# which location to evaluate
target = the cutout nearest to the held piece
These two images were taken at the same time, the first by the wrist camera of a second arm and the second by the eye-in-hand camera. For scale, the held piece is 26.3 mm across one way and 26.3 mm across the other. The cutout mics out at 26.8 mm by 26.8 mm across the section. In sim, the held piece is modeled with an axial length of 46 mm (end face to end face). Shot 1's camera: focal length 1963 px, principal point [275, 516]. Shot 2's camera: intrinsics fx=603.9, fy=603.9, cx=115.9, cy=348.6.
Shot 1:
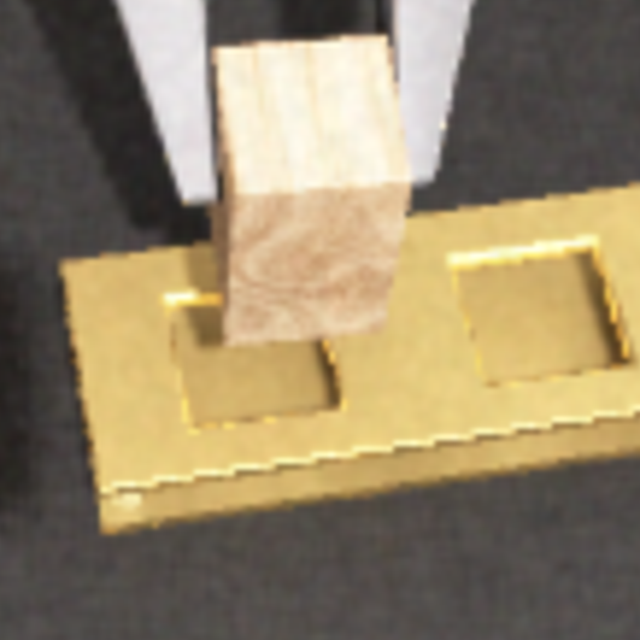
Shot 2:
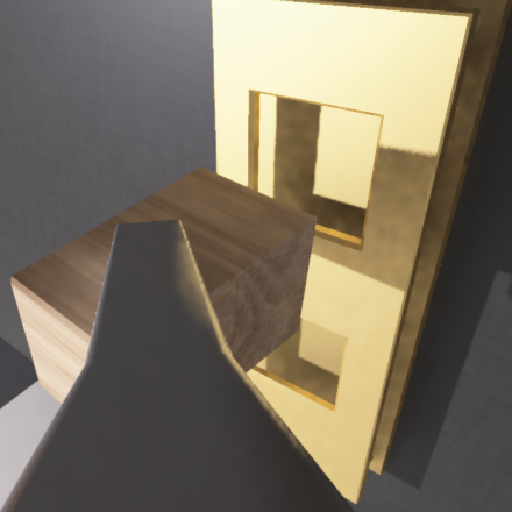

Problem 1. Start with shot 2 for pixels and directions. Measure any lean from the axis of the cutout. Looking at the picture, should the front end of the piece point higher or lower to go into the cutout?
higher

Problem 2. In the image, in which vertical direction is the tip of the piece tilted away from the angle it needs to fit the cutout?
Down

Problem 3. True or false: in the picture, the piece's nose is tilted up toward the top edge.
False

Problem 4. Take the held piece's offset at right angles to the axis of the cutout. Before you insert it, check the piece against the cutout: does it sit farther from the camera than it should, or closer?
Farther

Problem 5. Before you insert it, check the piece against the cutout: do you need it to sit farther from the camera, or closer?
Closer

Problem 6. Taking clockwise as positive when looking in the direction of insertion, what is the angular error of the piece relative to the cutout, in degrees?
4°

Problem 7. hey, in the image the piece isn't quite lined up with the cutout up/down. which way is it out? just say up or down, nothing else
down

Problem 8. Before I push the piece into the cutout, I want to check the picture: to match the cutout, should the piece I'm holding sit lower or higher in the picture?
higher

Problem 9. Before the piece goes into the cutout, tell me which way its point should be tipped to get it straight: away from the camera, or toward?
Away

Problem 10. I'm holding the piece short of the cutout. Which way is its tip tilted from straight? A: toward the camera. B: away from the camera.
A

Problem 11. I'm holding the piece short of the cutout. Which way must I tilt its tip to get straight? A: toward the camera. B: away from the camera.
B
